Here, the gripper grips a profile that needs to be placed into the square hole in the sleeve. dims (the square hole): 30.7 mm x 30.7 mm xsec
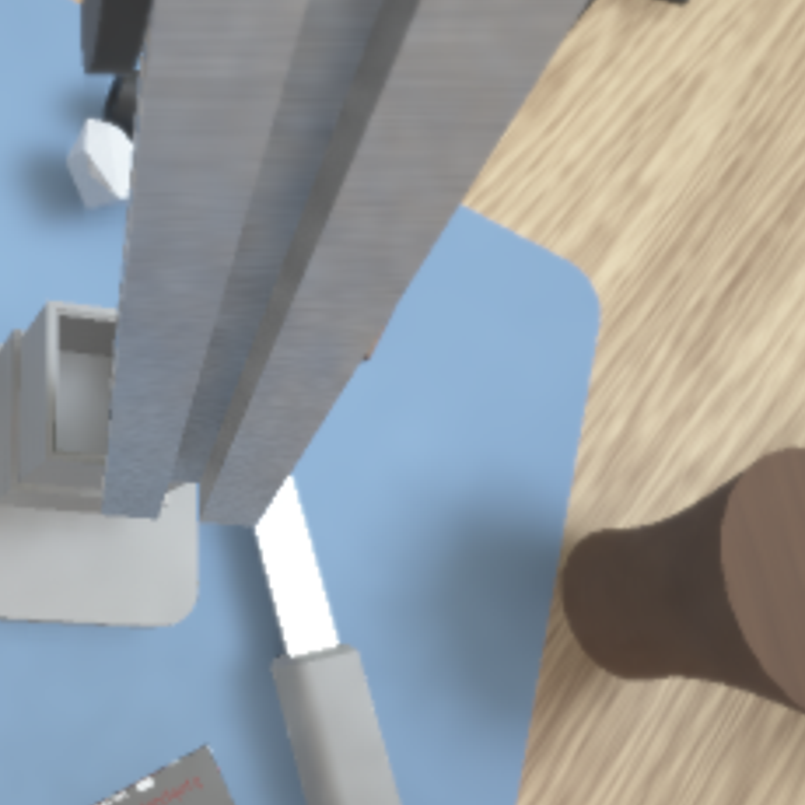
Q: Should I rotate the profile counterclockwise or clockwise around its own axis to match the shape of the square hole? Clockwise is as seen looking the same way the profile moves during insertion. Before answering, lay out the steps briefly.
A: Across its leading end, its midline runs from [106, 446] to [257, 456]
Matched to the square hole, that would run from [106, 453] to [256, 450]
So it's rolled about 6° clockwise
Final answer: counterclockwise
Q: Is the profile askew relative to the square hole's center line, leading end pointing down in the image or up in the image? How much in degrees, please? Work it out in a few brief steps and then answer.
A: Leading end at [180, 451]
50 mm back along its center line: [221, 312]
If it were straight, that would be at [336, 363]
The difference has a component of 49.6 px up in the image
At about 6.37 px/mm, that's 49.6 / 6.37 = 7.8 mm
Its back end leans asin(7.8 / 50) = 9° that way, so its leading end points down in the image
Final answer: down, 9°
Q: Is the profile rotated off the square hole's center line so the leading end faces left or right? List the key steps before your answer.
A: Leading end at [180, 451]
50 mm back along its center line: [221, 312]
If it were straight, that would be at [336, 363]
The difference has a component of 98.2 px left
At about 6.12 px/mm, that's 98.2 / 6.12 = 16.0 mm
Its back end leans asin(16.0 / 50) = 19° that way, so its leading end points right
Final answer: right
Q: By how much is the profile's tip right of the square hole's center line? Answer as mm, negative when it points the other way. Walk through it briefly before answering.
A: Leading end at [180, 451], square hole at [126, 386]
Gap along the axis ≈ 8.9 mm
Pushed straight in, it lands at [161, 462]
Its miss has a component of 31.9 px right
Scale that way ≈ 4.35 px/mm
Offset = 31.9 / 4.35 = 7.3 mm
Final answer: 7.3
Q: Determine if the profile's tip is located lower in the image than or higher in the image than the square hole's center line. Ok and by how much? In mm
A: lower, 16.4 mm
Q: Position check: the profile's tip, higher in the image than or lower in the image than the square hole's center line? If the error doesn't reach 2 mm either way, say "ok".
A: lower
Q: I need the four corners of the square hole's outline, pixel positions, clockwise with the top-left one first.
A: [59, 312], [189, 329], [193, 461], [57, 448]
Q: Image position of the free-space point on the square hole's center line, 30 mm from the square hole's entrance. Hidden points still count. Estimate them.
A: [191, 331]
